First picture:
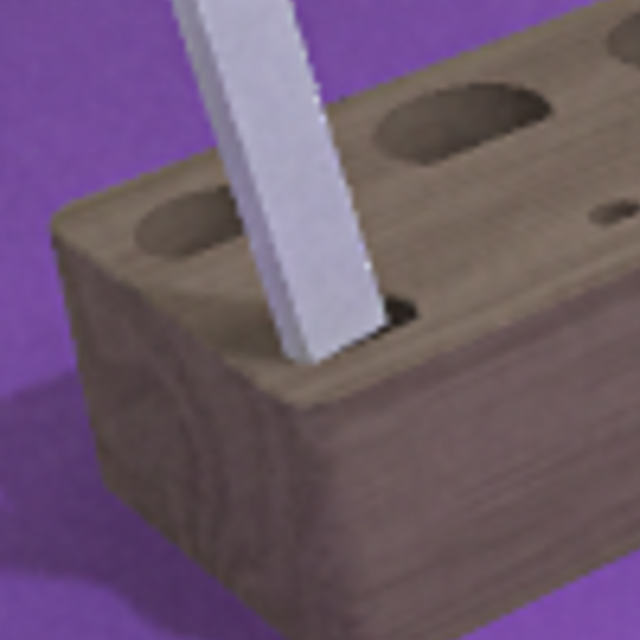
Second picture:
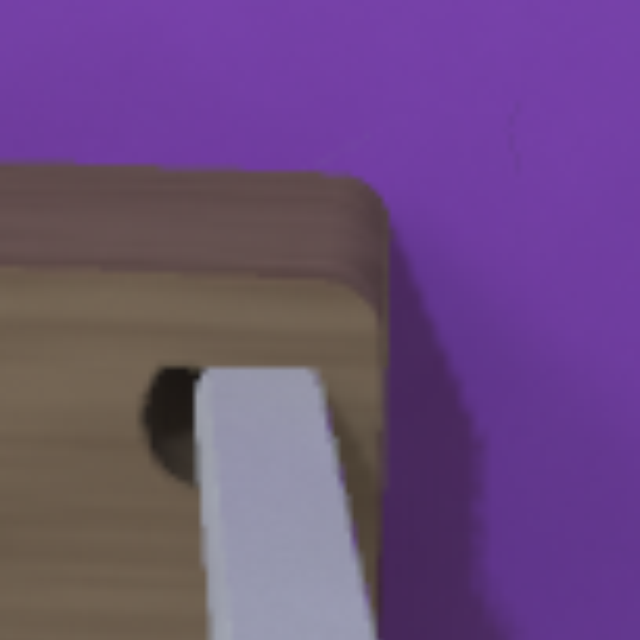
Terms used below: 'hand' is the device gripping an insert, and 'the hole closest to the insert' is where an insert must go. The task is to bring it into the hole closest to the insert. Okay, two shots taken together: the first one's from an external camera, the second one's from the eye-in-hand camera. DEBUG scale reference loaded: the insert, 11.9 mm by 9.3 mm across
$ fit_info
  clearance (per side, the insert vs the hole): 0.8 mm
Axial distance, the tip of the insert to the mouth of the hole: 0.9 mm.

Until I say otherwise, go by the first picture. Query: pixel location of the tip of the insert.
(335, 333)

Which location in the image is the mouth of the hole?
(358, 322)

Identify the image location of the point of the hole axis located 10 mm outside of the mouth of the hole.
(344, 246)

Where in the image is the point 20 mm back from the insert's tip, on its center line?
(289, 187)

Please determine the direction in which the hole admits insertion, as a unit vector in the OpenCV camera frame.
[0.06, 0.91, 0.41]

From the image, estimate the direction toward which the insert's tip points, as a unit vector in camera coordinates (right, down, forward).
[0.15, 0.87, 0.47]

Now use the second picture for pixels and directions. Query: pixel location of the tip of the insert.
(259, 406)

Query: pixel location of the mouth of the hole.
(218, 419)

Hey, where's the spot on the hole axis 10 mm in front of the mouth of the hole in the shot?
(209, 460)

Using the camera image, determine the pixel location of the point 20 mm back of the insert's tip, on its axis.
(271, 490)

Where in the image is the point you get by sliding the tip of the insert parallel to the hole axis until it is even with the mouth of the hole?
(260, 403)

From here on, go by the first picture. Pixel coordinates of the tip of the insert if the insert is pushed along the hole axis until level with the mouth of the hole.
(336, 339)

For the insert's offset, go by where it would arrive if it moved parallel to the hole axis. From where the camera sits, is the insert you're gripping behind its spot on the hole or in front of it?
In front

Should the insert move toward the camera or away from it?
away

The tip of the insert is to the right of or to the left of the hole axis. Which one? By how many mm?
left, 2.7 mm

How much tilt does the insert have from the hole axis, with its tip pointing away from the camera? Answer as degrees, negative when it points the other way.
+3

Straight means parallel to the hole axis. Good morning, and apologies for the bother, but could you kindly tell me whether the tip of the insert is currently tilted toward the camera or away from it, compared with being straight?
Away

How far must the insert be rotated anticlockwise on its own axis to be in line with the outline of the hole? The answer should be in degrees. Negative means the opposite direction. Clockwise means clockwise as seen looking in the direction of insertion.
+1

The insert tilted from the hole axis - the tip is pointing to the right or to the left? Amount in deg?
right, 6°

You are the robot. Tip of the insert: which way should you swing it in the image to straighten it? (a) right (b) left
b
